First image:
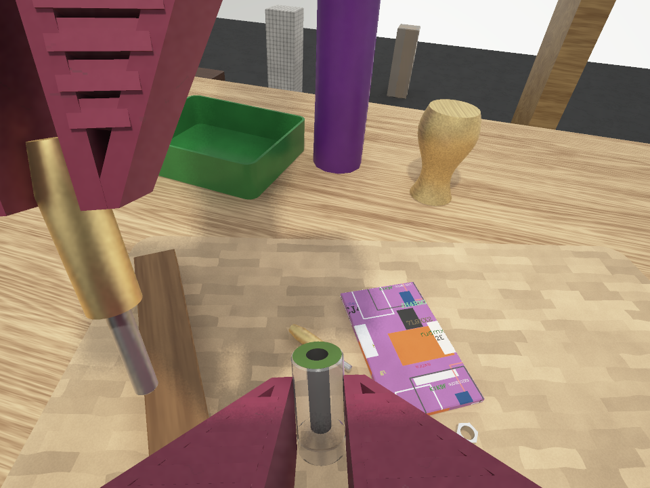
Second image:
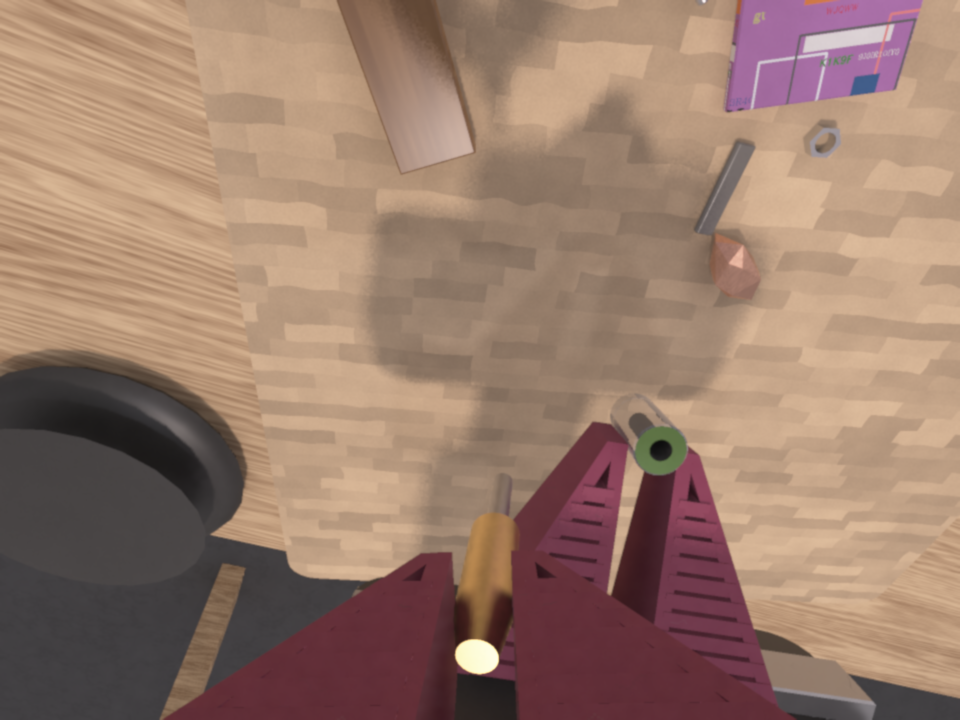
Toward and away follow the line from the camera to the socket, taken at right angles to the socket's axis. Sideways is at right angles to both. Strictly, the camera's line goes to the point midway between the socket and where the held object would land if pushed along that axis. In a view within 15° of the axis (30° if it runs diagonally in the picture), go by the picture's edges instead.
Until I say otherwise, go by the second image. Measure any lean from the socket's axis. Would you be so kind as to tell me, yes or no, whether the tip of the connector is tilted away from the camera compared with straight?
No

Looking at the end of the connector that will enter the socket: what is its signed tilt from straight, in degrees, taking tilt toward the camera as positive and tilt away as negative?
4°

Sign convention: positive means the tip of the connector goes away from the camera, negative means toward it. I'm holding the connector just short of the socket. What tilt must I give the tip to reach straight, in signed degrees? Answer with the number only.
4

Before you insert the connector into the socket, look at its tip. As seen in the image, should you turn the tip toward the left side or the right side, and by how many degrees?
The left side, 7 degrees

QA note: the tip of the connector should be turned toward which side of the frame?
Left

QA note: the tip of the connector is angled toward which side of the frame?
Right

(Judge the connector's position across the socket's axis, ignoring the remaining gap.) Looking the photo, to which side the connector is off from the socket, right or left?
Left

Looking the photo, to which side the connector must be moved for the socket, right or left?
Right

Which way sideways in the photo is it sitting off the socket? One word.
left
